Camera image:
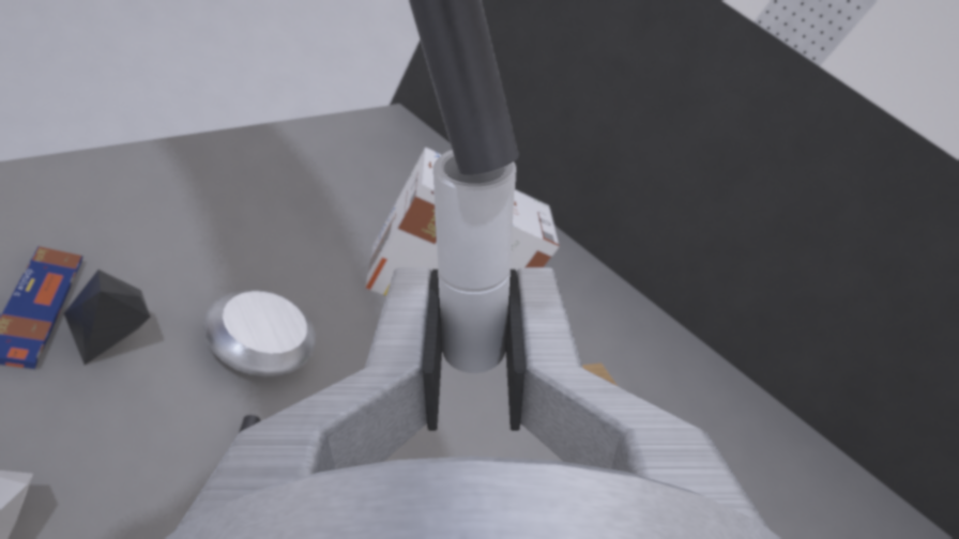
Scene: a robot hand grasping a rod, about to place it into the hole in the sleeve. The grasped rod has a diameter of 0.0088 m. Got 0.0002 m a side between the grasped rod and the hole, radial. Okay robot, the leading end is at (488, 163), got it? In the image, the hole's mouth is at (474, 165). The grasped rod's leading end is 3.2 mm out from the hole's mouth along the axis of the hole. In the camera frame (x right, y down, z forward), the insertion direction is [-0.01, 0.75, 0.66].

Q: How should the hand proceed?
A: Tilt the rod's tail end 16° right and 15° closer to the camera, pivoting on its leading end. Move the rod 2.0 mm left and 4.6 mm farther from the camera. Then push it straight in.
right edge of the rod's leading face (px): (518, 155)
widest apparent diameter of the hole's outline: 61 px
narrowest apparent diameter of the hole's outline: 32 px
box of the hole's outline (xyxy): [443, 150, 505, 181]
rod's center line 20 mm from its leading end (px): (448, 12)
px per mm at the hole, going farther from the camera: 3.5
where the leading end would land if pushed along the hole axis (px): (488, 182)
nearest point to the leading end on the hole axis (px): (474, 146)
